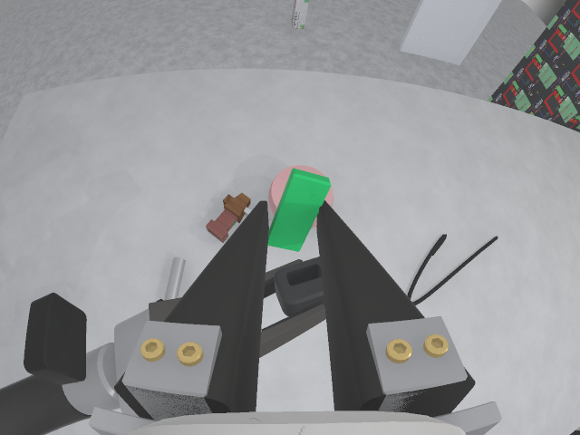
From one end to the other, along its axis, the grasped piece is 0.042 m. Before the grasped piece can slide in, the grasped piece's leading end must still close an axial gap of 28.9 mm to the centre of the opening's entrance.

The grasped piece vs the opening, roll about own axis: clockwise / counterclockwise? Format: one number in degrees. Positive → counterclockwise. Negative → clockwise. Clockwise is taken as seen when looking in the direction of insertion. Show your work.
Across its tip, its midline runs from [266, 242] to [297, 248]
Matched to the opening, that would run from [267, 246] to [296, 245]
So it's rolled about 18° clockwise
Answer: -18
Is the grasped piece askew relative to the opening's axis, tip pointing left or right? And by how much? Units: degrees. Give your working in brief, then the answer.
Tip at [282, 245]
30 mm back along its center line: [302, 198]
If it were straight, that would be at [279, 200]
The difference has a component of 22.5 px right
At about 2.29 px/mm, that's 22.5 / 2.29 = 9.8 mm
Its back end leans asin(9.8 / 30) = 19° that way, so its tip points left
Answer: 19° left
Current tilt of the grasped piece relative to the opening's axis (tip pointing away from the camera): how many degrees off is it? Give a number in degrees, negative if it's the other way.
-7
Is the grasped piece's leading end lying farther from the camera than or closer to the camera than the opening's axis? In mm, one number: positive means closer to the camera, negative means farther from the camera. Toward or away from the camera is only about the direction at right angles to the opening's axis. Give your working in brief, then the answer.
Tip at [282, 245], opening at [304, 274]
Gap along the axis ≈ 28.9 mm
Pushed straight in, it lands at [284, 277]
Its miss has a component of 2.5 px closer to the camera
Scale that way ≈ 1.43 px/mm
Offset = 2.5 / 1.43 = 1.7 mm
Answer: 1.7
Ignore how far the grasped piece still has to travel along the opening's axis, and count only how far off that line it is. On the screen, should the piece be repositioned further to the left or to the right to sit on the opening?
It should be repositioned further to the right.
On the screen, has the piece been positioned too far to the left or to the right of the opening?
It has been positioned too far to the left.
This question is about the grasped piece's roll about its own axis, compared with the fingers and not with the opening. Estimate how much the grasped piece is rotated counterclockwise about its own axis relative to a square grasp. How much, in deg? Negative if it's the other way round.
3
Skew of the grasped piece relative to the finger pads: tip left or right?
left
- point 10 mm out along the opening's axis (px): [305, 264]
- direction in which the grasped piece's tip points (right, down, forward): [-0.31, 0.75, 0.58]
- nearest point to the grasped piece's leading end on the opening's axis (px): [305, 242]
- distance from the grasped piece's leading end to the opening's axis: 12.0 mm
